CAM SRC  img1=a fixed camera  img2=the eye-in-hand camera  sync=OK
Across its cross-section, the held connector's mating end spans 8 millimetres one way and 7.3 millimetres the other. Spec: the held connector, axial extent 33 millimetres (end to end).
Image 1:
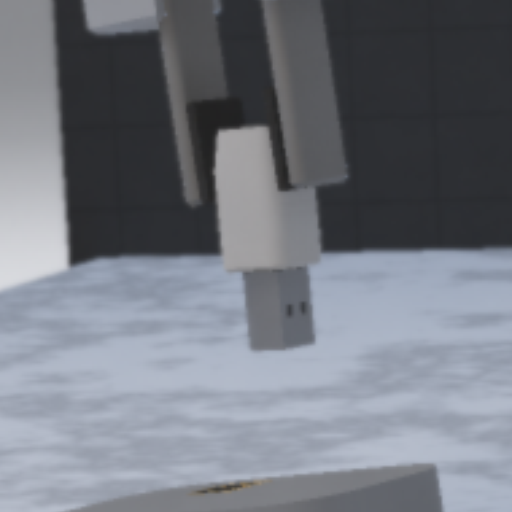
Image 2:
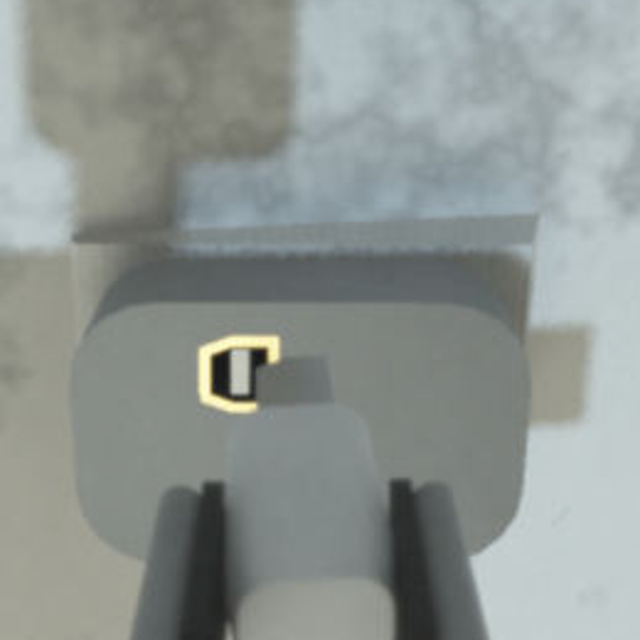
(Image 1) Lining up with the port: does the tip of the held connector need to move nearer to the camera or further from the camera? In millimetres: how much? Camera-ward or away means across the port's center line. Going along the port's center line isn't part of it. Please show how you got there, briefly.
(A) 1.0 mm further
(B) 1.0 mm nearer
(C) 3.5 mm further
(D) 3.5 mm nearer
Image 1: tip at (280, 348), port at (226, 488)
Image 2: tip at (291, 390), port at (239, 374)
Let g be the gap along the axis, d the offset away from image 1's camera, and s the offset to the right in image 1
s ≈ 11.2 mm
In image 1 it looks 19.5 mm out along the axis: 1.0 g + 0.08 d = 19.5
In image 2 it looks 5.5 mm across the axis (right is positive): -0.71 d + 0.71 s = 5.5
Solving: g = 19.2 mm, d = 3.5 mm
Final answer: D
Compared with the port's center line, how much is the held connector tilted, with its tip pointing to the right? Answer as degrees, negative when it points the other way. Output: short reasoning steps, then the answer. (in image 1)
Tip at (280, 348)
30 mm back along its center line: (261, 147)
If it were straight, that would be at (249, 149)
The difference has a component of 12.3 px to the right
At about 6.71 px/mm, that's 12.3 / 6.71 = 1.8 mm
Its back end leans asin(1.8 / 30) = 3° that way, so its tip points to the left
Final answer: -3
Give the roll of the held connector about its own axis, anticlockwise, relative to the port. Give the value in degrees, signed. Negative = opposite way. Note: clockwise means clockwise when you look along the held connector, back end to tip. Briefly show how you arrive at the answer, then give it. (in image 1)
Across its tip, its midline runs from (260, 349) to (300, 347)
Matched to the port, that would run from (261, 349) to (299, 347)
So it's rolled about 1° anticlockwise
Final answer: 1
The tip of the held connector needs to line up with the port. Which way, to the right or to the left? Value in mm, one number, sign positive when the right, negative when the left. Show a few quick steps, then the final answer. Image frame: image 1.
Tip at (280, 348), port at (226, 488)
Gap along the axis ≈ 19.3 mm
Pushed straight in, it lands at (300, 474)
Its miss has a component of 74.9 px to the right
Scale that way ≈ 6.66 px/mm
Offset = 74.9 / 6.66 = 11.2 mm
Final answer: -11.2
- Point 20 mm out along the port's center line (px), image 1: (205, 356)
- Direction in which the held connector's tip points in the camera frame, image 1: [0.10, 0.99, 0.12]
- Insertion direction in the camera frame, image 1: [0.16, 0.98, 0.09]
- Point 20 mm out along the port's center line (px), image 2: (227, 475)
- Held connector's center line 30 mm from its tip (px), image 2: (312, 607)
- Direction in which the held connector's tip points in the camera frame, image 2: [-0.07, -0.25, 0.97]
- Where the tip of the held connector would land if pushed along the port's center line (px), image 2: (292, 305)
